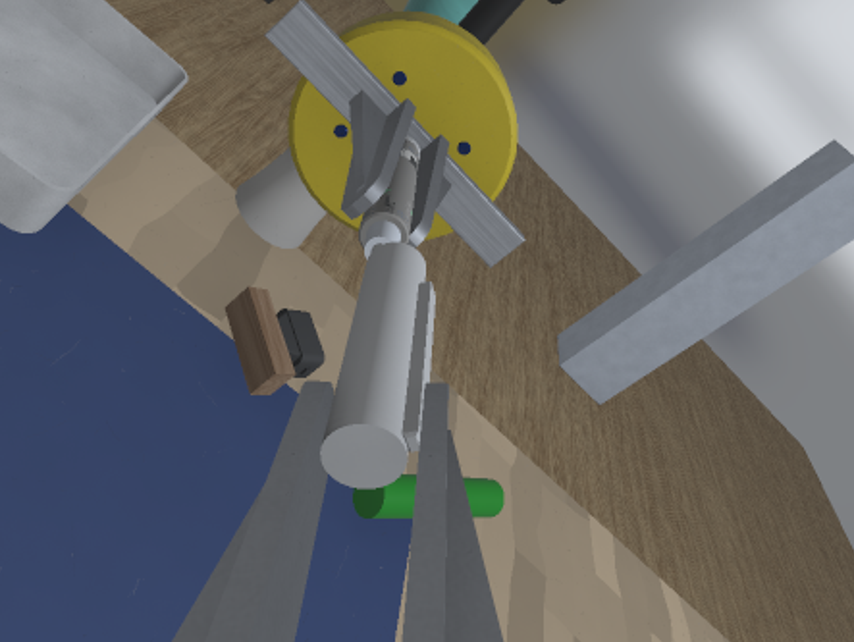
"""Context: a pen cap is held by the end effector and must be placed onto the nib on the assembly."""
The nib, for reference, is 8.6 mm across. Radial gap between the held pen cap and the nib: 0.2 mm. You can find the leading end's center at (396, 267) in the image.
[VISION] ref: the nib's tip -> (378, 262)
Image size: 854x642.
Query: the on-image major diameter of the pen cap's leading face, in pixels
60 px

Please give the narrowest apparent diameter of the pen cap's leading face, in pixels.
51 px

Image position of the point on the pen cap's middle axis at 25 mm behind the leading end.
(384, 338)

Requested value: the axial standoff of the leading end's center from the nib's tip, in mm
10.9 mm

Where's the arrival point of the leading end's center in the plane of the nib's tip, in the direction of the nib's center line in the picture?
(399, 246)

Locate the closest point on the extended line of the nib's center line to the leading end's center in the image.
(373, 284)

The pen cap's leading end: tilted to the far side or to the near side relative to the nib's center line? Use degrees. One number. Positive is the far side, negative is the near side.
-5

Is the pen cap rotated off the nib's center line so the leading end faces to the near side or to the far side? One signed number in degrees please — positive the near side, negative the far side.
5

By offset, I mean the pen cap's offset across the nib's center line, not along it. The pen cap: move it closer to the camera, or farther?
Farther

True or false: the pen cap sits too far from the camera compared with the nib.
False
